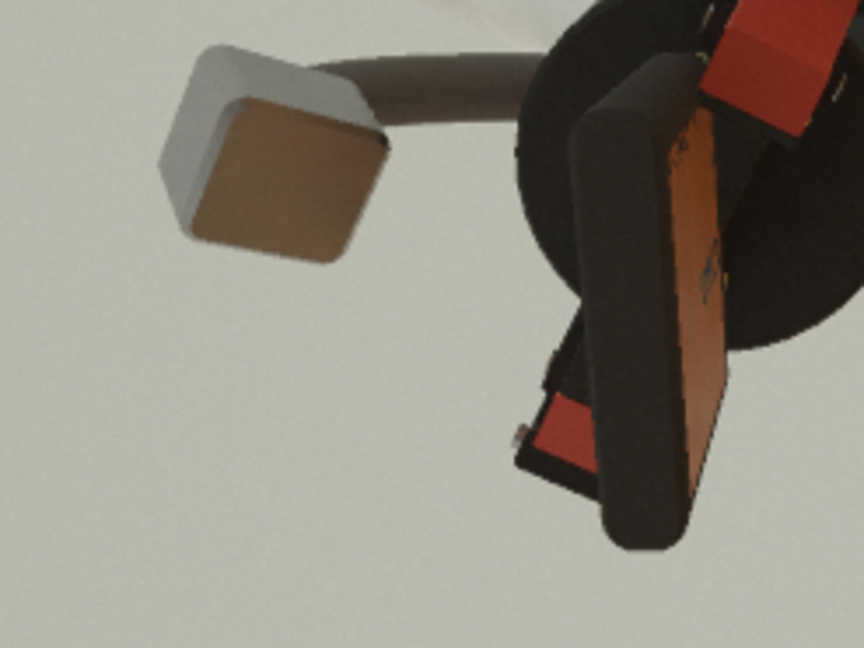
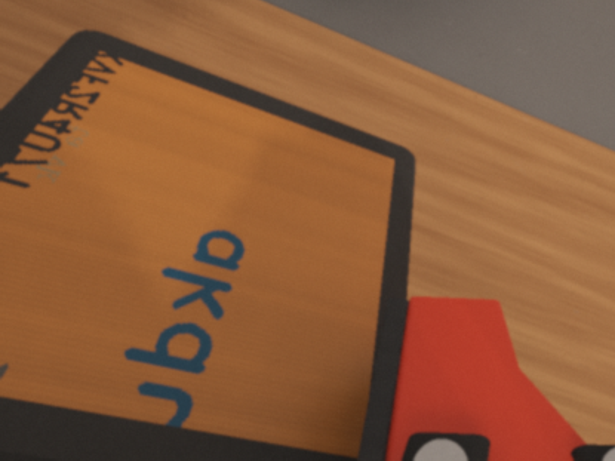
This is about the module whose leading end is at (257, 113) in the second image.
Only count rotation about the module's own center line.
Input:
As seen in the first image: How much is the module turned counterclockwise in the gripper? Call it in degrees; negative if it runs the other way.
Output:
+28
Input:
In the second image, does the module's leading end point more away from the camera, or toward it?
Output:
away
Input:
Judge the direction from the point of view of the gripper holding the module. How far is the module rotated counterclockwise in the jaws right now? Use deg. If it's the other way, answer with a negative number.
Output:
-28
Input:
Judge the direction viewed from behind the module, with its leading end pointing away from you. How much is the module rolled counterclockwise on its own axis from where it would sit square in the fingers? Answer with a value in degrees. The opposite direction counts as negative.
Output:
-28
